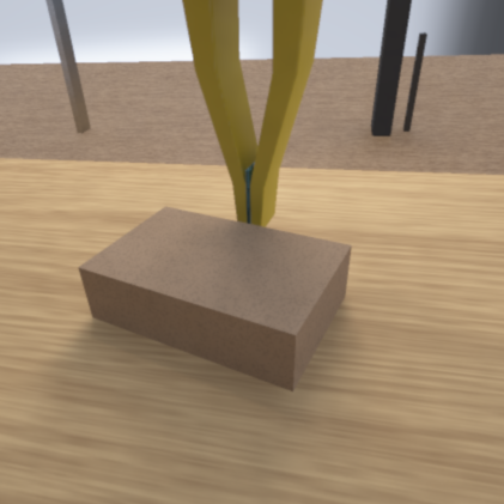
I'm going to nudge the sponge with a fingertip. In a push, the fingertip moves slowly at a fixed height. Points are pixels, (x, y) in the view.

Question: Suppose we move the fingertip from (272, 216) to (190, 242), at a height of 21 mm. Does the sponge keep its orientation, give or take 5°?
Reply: No.
